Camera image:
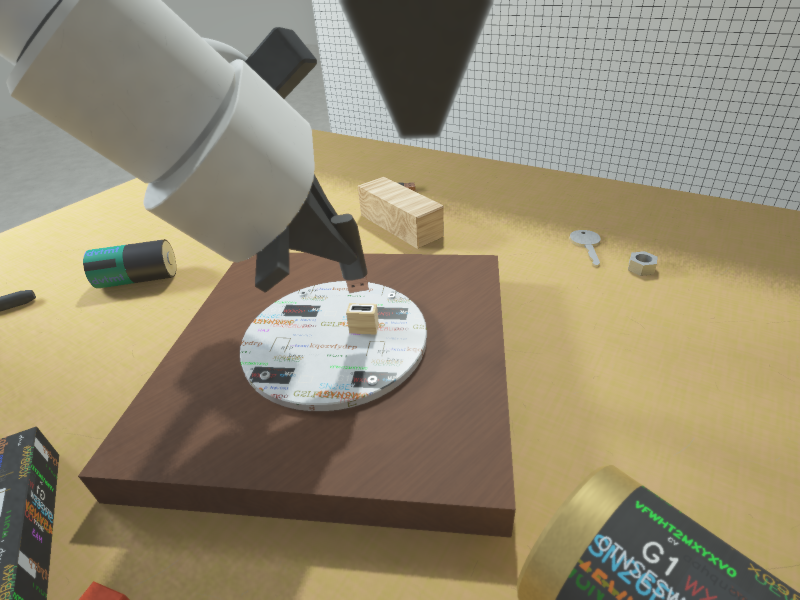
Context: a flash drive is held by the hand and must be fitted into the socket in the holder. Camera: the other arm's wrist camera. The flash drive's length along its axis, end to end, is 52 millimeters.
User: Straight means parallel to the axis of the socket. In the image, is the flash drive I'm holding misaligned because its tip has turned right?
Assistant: Yes
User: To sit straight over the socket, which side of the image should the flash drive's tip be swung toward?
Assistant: Left
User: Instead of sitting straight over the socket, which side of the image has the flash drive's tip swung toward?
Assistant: Right
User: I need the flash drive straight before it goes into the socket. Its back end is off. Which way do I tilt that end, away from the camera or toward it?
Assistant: Away from the camera.
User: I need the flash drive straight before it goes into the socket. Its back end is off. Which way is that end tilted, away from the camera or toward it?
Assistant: Toward the camera.
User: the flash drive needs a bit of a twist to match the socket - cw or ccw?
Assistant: cw
